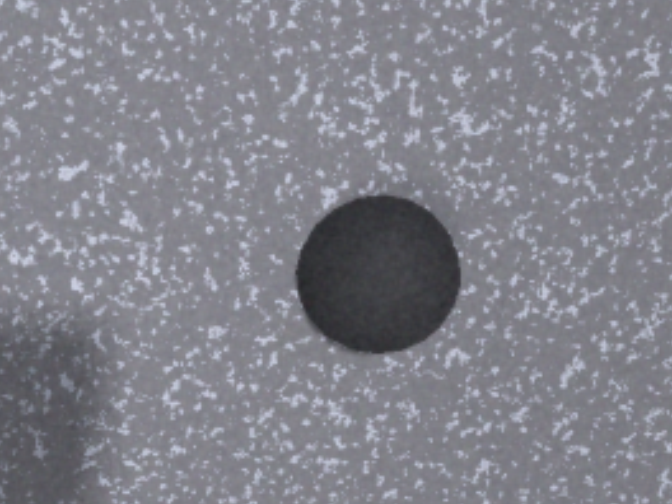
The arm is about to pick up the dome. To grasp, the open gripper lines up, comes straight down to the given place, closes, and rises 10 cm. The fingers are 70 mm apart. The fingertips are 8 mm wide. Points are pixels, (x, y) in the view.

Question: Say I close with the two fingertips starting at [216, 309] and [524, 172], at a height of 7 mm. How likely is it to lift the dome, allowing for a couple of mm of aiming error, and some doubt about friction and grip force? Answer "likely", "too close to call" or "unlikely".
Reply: unlikely
